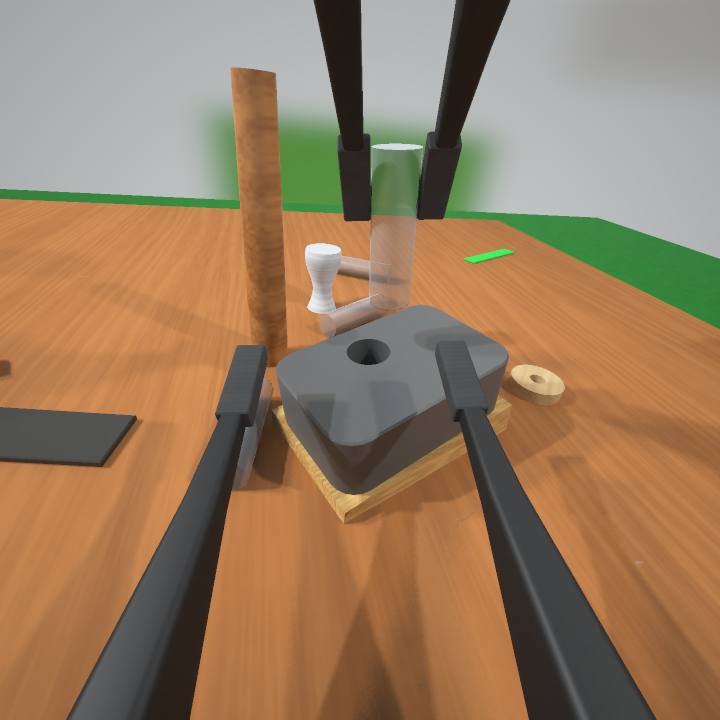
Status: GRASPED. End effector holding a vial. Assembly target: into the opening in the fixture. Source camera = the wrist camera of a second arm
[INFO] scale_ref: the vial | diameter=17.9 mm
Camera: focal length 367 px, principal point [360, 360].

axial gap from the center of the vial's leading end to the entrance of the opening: 23.5 mm
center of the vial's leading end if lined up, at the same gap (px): [368, 307]
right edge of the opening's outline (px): [390, 351]
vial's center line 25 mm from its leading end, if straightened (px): [391, 247]
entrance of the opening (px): [368, 351]
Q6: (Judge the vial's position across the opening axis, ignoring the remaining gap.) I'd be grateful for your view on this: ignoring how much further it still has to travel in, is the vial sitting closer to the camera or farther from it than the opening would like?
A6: farther
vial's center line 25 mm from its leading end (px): [392, 246]
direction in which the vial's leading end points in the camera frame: [0.00, 0.81, 0.59]
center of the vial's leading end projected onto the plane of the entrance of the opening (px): [387, 345]
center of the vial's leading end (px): [389, 302]
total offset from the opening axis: 10.6 mm
